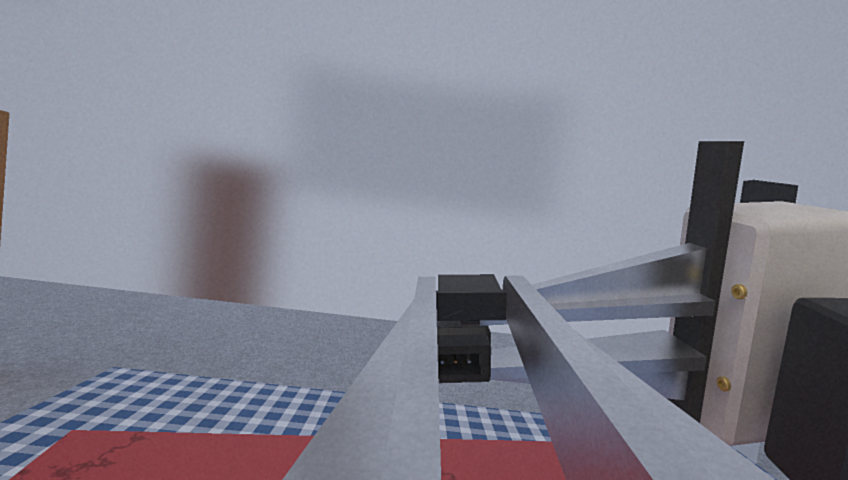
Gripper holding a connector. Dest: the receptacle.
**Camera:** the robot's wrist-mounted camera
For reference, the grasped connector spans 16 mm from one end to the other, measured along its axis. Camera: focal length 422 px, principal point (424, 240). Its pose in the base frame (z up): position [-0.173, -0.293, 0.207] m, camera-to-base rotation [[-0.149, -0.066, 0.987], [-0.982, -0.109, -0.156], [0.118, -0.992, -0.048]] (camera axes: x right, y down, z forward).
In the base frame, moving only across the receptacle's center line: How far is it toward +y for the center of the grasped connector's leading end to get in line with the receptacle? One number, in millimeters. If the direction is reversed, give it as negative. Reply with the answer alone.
-2.3
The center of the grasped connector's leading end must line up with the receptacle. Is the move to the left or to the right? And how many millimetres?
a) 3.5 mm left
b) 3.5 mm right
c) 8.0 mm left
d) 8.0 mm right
c
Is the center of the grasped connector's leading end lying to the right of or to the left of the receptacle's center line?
Right
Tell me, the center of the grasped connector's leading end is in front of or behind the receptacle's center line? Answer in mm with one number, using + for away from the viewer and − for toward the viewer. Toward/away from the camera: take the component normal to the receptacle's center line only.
-26.4
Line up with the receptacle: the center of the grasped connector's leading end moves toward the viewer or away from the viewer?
Away
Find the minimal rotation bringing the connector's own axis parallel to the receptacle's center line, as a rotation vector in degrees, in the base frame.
[-1, -1, 2]
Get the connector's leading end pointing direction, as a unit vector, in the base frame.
[0.97, -0.15, 0.17]
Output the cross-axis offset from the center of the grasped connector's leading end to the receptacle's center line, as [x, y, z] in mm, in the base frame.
[4.9, -2.3, -27.1]
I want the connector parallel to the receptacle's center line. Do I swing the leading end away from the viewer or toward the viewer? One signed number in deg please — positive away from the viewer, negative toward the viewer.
-2
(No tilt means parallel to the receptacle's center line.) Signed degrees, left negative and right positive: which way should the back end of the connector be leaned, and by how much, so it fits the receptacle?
+2°
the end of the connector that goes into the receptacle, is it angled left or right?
right
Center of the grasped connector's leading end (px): (465, 285)
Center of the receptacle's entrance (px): (456, 364)
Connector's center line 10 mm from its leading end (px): (468, 298)
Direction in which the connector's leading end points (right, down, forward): [0.02, -0.22, 0.98]
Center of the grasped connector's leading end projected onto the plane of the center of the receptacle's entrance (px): (463, 279)
